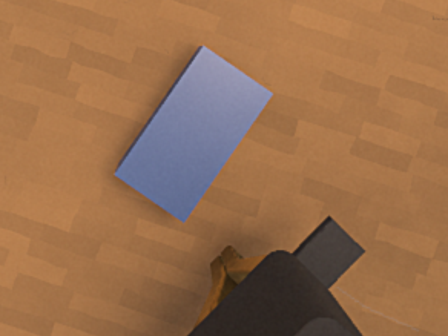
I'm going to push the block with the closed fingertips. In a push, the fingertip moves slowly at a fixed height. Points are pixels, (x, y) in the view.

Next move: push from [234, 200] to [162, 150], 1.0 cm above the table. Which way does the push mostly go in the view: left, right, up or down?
left

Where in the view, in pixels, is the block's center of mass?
[191, 130]

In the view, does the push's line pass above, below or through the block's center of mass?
Below it

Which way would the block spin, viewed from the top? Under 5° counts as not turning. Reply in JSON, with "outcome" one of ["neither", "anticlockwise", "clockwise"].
{"outcome": "clockwise"}
